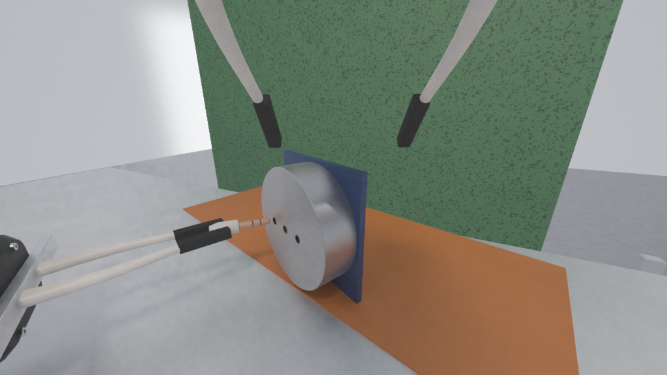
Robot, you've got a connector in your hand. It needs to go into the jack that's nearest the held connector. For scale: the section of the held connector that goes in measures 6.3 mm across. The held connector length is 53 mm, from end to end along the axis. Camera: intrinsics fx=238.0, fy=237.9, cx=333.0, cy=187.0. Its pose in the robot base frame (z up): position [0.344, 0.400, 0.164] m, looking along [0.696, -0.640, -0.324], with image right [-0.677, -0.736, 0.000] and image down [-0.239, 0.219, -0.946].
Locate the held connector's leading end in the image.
[269, 220]
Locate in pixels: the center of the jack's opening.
[274, 220]
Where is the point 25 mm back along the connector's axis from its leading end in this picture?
[243, 225]
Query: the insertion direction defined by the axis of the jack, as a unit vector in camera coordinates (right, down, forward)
[0.78, -0.20, 0.59]
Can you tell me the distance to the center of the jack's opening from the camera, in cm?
24.3 cm
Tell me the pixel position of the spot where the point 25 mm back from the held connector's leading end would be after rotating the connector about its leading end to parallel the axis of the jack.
[244, 228]
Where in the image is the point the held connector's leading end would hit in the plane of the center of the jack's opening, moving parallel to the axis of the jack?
[272, 219]
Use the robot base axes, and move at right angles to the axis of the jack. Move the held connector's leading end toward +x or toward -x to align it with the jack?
-x
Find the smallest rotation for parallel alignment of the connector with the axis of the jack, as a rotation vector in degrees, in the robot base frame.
[-5, 0, 6]
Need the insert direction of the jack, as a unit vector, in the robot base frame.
[-0.07, -1.00, 0.00]
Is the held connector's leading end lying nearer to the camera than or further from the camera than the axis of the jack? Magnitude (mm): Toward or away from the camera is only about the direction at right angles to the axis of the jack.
Unclear from this view: probably between 2.0 mm nearer and 10.0 mm further. A closer look or another angle would help.
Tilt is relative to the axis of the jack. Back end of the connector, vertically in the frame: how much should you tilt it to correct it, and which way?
7°, down
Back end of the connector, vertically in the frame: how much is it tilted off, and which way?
7°, up
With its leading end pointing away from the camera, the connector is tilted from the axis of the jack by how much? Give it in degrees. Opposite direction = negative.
-3
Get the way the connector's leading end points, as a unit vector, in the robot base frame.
[-0.17, -0.98, -0.09]
